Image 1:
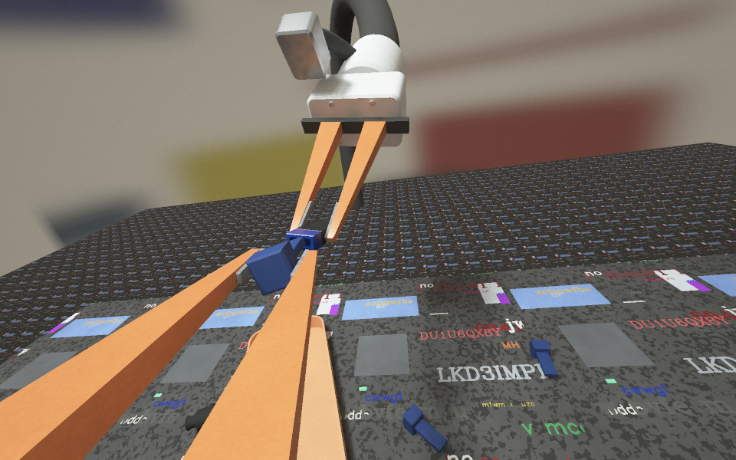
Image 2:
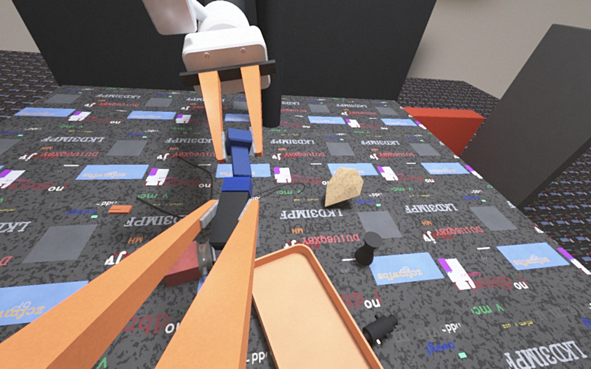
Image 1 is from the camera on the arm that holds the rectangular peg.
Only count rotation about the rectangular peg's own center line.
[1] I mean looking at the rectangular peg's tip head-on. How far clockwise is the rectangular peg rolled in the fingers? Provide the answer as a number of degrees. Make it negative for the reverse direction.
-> 22

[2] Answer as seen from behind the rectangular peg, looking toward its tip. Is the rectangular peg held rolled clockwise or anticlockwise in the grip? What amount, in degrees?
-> 22 degrees anticlockwise

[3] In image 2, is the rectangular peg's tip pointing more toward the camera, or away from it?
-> toward

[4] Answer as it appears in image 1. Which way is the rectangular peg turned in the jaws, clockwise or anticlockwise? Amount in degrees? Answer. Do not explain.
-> 22 degrees anticlockwise

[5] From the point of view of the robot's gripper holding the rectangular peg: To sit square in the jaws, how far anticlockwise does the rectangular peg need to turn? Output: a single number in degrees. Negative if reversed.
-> -22
